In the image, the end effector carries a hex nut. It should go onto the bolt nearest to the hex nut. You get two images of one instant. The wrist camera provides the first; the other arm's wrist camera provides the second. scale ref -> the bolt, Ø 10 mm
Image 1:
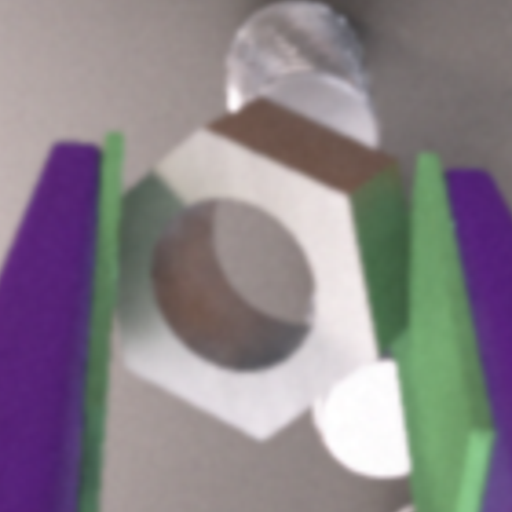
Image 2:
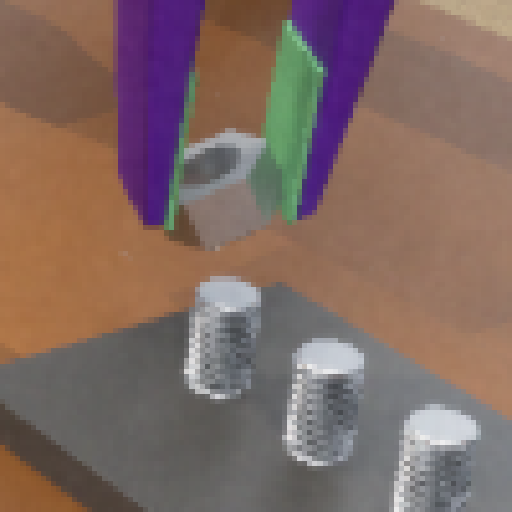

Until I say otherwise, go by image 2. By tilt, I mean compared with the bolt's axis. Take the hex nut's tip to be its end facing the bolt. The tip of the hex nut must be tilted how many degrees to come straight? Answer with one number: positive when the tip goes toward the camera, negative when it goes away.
+6°
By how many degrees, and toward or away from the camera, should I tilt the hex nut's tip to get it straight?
6 degrees, toward the camera.
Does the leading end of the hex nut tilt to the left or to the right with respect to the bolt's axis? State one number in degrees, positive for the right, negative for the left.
26
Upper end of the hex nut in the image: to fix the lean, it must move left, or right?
right
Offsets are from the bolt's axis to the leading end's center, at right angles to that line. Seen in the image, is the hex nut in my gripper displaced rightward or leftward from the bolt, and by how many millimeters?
Leftward, 1.2 mm
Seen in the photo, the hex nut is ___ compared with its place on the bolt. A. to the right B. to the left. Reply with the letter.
B
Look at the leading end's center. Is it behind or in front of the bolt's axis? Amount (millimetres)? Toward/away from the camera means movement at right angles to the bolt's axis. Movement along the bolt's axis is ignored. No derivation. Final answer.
1.6 mm in front
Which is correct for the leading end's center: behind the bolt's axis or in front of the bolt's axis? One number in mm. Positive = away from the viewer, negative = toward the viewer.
-1.6
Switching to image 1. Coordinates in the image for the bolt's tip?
(307,141)
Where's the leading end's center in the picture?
(290,241)
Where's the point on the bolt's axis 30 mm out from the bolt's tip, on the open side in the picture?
(342,369)
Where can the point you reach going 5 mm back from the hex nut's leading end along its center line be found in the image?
(257,266)
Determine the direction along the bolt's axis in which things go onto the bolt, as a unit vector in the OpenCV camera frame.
[0.00, -0.33, 0.94]
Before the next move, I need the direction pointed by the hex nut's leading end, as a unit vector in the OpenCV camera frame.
[0.44, -0.19, 0.88]
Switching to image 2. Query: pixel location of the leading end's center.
(228,215)
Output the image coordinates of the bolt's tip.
(228,292)
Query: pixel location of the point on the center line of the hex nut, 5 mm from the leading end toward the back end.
(216,186)
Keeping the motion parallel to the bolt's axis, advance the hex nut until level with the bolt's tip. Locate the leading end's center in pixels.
(220,296)
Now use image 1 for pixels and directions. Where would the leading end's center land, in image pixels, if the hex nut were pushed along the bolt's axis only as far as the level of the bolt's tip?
(280,154)
